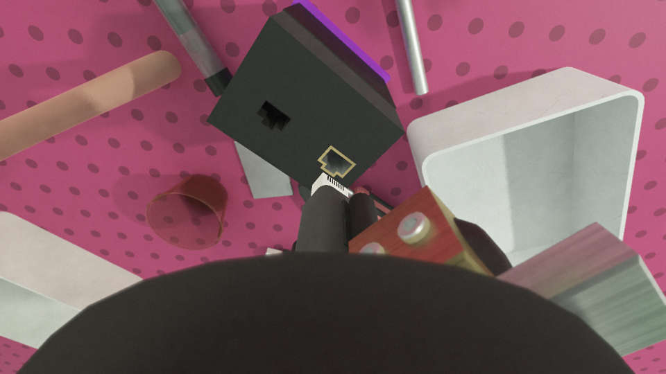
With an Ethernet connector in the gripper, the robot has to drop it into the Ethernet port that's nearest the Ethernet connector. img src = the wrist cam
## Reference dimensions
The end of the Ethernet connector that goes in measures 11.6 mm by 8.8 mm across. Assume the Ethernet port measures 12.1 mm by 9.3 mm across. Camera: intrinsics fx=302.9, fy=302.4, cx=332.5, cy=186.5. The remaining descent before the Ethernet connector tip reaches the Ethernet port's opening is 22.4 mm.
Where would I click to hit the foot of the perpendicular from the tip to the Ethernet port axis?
(335, 191)
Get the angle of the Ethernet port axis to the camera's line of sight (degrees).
29 deg
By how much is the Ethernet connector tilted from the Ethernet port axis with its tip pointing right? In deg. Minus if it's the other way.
-1
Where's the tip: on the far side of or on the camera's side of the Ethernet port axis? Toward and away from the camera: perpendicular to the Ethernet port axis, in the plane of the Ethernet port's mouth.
camera's side
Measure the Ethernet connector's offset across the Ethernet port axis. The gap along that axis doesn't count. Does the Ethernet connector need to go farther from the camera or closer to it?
Farther from the camera, by 1.7 mm.
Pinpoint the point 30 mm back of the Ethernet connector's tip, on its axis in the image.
(329, 235)
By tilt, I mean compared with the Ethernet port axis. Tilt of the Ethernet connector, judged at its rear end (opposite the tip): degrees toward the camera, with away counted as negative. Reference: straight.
6°
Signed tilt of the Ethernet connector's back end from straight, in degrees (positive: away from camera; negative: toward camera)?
-6°
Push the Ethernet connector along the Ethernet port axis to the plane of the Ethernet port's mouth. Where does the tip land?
(332, 158)
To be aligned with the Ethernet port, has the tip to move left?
no
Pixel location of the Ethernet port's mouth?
(336, 162)
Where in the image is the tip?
(330, 186)
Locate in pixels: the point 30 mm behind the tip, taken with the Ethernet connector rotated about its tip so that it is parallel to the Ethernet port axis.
(326, 243)
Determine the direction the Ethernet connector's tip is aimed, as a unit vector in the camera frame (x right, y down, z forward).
[0.00, -0.47, 0.88]
